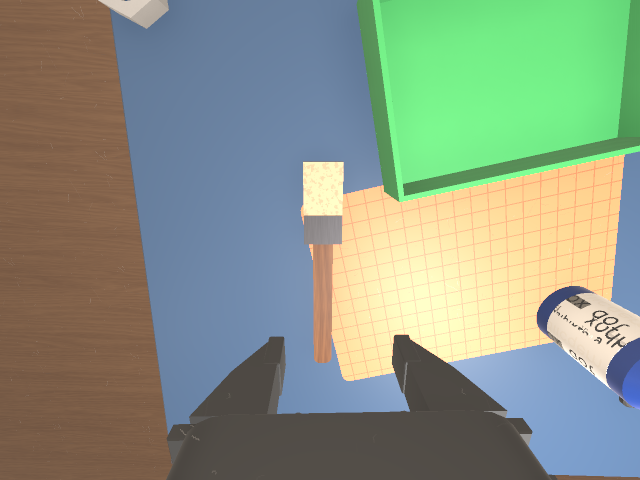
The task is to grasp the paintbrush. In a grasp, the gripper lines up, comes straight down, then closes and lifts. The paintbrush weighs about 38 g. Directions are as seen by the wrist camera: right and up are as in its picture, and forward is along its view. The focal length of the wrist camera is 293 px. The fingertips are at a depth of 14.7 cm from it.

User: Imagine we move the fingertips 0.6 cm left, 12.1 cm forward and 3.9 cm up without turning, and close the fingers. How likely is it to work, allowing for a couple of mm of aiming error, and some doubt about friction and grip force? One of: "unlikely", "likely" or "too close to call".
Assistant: too close to call

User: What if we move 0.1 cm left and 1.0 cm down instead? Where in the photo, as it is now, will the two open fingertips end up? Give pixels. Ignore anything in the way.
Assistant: [284, 371] and [391, 370]

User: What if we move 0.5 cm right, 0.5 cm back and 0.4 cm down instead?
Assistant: [294, 363] and [405, 361]
